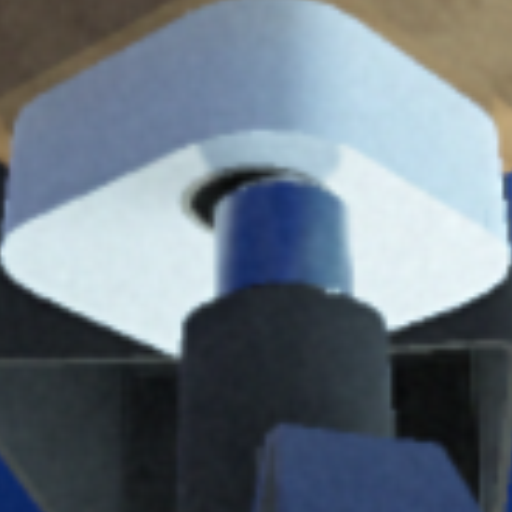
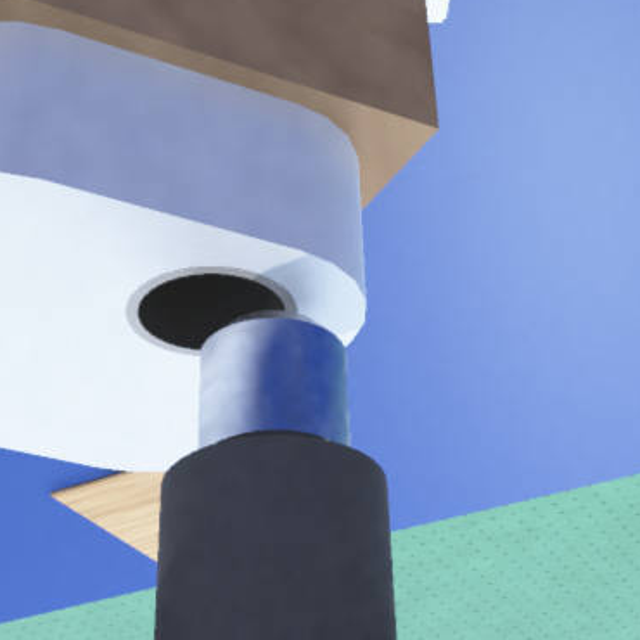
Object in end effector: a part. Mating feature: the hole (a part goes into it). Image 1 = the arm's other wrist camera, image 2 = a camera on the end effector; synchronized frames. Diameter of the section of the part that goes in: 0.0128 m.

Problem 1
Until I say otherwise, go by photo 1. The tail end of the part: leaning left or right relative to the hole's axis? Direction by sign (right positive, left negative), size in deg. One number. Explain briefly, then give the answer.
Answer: Tip at [282, 199]
20 mm back along its center line: [285, 392]
If it were straight, that would be at [285, 392]
The difference has a component of 0.0 px left
At about 11.42 px/mm, that's 0.0 / 11.42 = 0.0 mm
Its tail end leans asin(0.0 / 20) = 0° that way
So: 0
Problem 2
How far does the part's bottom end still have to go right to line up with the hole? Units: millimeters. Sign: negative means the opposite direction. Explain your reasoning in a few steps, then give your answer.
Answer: Tip at [282, 199], hole at [257, 204]
Gap along the axis ≈ 2.2 mm
Pushed straight in, it lands at [282, 179]
Its miss has a component of 25.3 px right
Scale that way ≈ 10.32 px/mm
Offset = 25.3 / 10.32 = 2.5 mm
So: -2.5
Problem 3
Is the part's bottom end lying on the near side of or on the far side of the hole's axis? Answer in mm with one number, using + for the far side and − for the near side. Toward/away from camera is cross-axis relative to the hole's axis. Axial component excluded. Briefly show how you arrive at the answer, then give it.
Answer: Photo 1: tip at [282, 199], hole at [257, 204]
Photo 2: tip at [273, 336], hole at [211, 313]
Let g be the gap along the axis, d the offset away from photo 1's camera, and s the offset to the right in photo 1
s ≈ 2.4 mm
In photo 1 it looks -0.6 mm out along the axis: 0.87 g + 0.5 d = -0.6
In photo 2 it looks 5.5 mm across the axis (right is positive): -0.91 d + 0.41 s = 5.5
Solving: g = 2.2 mm, d = -5.0 mm
So: -5.0
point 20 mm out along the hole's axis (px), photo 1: [257, 391]
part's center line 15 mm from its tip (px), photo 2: [274, 499]
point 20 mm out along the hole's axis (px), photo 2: [206, 532]
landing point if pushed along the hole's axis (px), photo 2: [272, 315]
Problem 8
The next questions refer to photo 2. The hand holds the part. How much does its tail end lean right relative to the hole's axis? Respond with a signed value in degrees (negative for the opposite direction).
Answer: 0
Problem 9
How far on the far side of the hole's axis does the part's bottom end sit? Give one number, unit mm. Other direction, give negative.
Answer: 0.4
